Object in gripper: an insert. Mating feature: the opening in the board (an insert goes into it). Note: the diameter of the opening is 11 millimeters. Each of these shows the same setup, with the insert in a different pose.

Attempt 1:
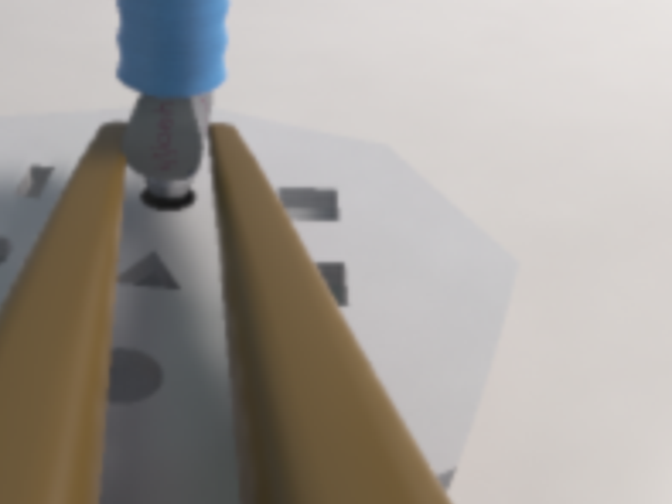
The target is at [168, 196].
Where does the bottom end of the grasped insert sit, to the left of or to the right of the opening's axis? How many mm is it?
0.0 mm
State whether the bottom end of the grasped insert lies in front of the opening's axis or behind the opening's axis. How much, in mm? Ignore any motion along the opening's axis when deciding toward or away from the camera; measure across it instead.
0.0 mm
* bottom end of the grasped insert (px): [168, 187]
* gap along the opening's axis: 2.3 mm

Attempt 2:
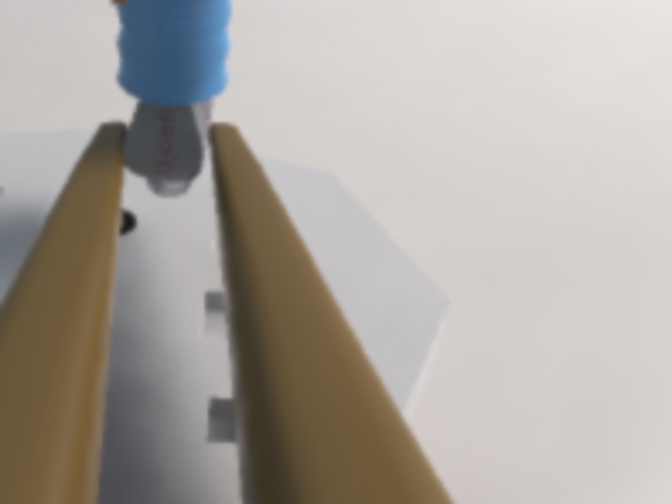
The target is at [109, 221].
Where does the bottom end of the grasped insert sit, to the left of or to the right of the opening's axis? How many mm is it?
12.5 mm right
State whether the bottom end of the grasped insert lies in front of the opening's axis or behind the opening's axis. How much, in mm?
0.5 mm in front
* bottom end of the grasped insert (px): [169, 186]
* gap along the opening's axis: 10.2 mm

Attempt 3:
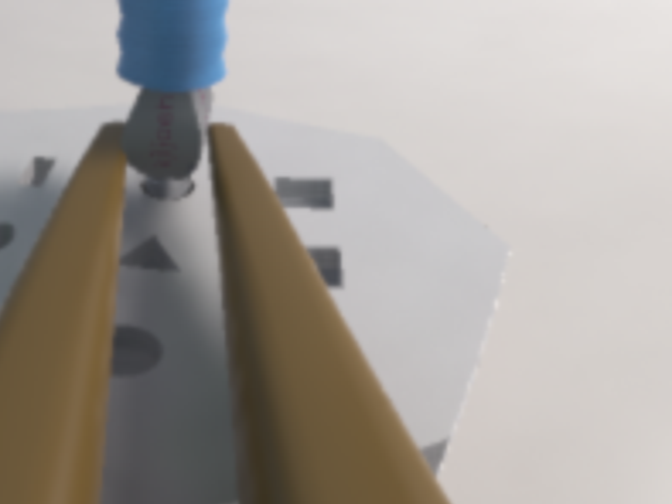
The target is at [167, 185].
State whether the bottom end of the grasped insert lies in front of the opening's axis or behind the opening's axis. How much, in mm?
5.6 mm in front
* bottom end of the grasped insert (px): [167, 188]
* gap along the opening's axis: 2.6 mm

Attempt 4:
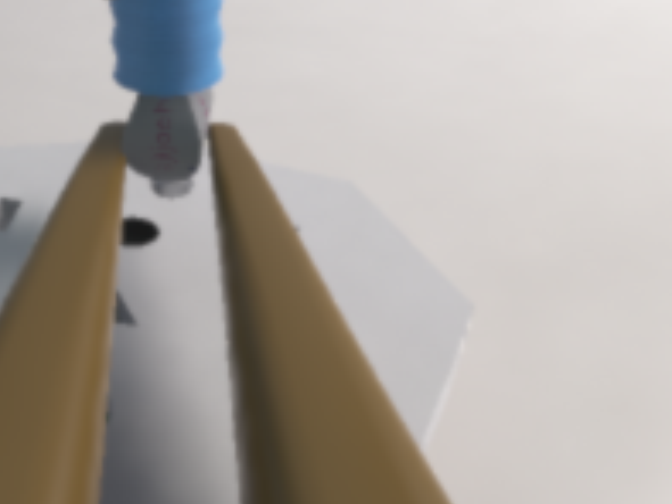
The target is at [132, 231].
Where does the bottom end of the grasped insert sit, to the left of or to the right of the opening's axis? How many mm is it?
8.3 mm right
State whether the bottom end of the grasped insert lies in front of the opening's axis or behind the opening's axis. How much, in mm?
0.3 mm in front
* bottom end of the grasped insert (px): [172, 188]
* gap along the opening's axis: 12.2 mm

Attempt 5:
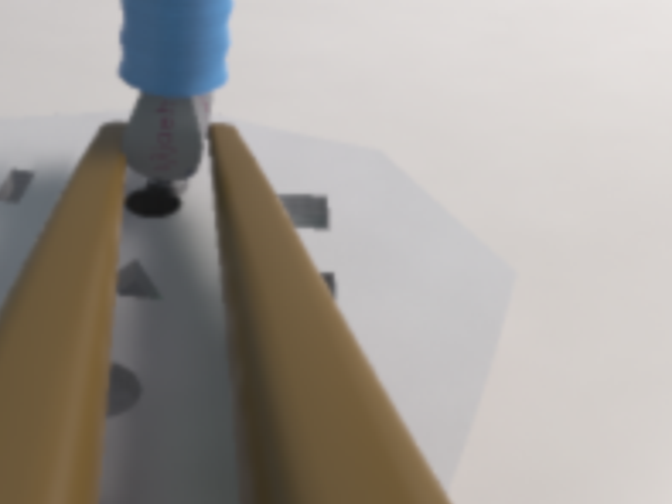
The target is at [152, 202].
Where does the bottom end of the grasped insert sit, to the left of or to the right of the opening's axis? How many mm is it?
2.8 mm right
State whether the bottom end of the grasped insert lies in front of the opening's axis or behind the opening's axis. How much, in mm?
5.5 mm behind
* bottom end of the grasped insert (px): [166, 187]
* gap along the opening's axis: 0.3 mm

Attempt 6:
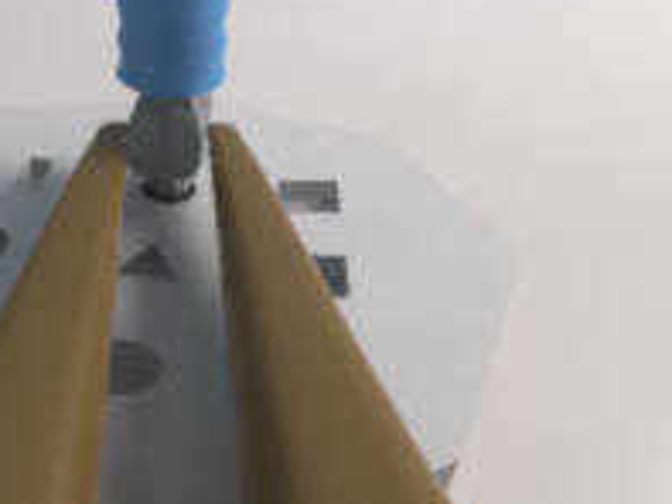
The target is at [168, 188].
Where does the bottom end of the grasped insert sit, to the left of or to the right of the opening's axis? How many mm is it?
0.0 mm
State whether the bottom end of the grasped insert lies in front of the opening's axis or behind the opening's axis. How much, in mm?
0.0 mm
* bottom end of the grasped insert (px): [168, 187]
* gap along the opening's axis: 0.2 mm

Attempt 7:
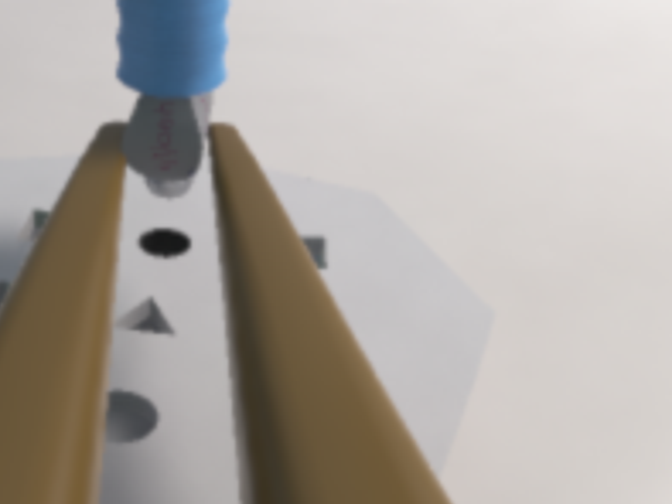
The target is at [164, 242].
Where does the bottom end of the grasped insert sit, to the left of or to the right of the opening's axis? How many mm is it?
0.3 mm right
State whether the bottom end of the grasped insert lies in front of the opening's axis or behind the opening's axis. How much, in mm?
3.1 mm in front
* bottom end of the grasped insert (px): [168, 187]
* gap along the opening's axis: 17.3 mm

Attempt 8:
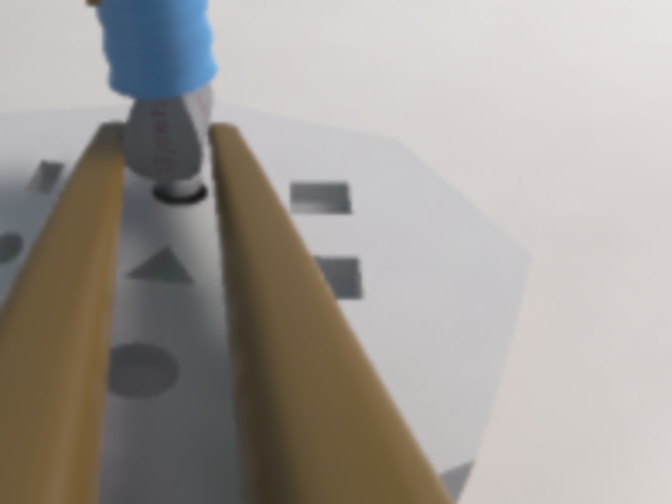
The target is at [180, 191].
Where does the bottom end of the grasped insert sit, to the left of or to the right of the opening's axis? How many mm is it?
0.0 mm
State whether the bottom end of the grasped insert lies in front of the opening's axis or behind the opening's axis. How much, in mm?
0.1 mm behind
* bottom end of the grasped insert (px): [180, 187]
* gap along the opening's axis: 1.0 mm
